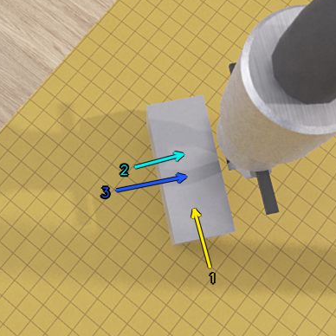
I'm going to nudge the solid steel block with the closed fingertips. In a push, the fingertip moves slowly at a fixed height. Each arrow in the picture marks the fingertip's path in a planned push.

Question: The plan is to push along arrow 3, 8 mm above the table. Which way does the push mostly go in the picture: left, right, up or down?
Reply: right

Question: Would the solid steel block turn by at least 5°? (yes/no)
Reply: no
